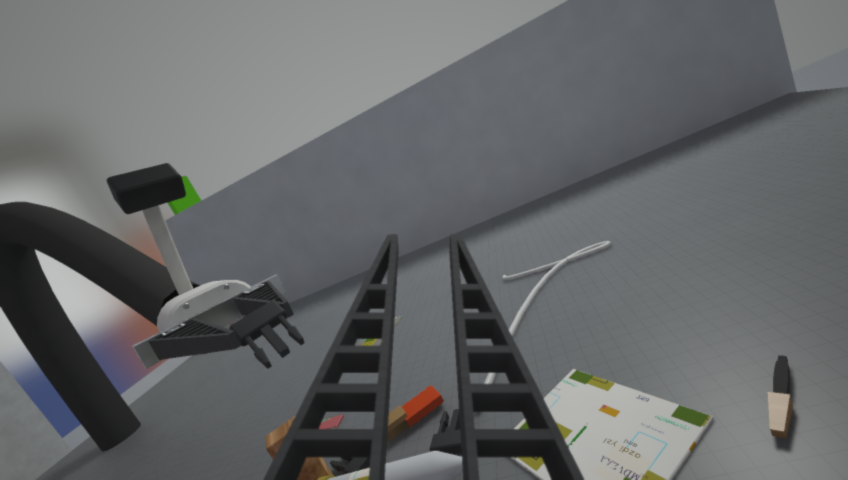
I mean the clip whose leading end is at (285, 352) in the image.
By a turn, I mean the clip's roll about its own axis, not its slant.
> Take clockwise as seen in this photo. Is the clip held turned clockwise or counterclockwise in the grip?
counterclockwise

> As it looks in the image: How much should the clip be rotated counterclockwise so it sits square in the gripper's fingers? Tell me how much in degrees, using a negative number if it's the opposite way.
-6
